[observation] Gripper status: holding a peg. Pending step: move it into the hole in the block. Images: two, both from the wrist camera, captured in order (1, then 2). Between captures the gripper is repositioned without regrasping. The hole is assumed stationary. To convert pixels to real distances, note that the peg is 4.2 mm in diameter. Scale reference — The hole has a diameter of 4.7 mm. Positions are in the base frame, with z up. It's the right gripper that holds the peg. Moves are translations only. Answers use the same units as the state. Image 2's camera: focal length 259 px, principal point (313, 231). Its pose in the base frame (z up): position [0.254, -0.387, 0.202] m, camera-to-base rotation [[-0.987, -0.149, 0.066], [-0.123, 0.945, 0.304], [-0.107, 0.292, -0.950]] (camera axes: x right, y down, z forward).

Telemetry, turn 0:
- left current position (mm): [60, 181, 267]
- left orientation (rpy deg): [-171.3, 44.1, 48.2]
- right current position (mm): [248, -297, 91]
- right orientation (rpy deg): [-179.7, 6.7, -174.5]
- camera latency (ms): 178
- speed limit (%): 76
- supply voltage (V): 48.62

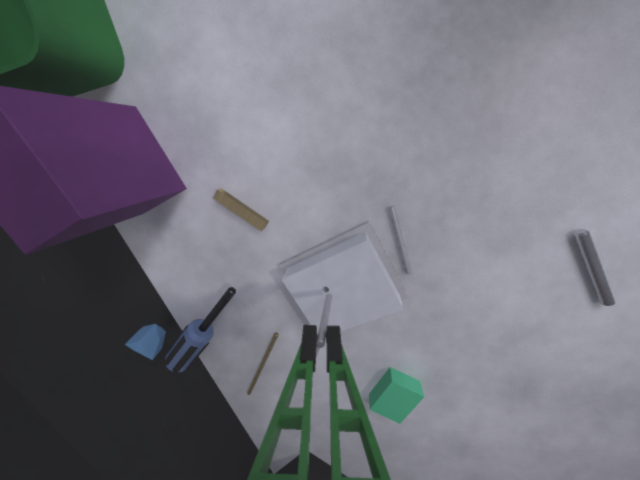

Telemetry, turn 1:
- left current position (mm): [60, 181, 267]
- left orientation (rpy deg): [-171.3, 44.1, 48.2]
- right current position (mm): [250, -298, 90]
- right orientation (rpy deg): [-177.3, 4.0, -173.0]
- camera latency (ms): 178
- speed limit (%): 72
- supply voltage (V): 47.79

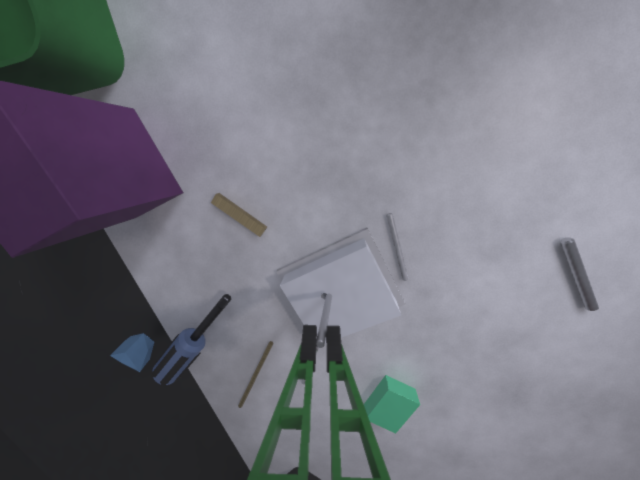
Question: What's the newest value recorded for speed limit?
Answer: 72%

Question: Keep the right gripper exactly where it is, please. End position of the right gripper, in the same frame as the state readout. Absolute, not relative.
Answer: [250, -298, 90]

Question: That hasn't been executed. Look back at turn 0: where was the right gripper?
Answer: [248, -297, 91]

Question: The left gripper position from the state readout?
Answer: [60, 181, 267]
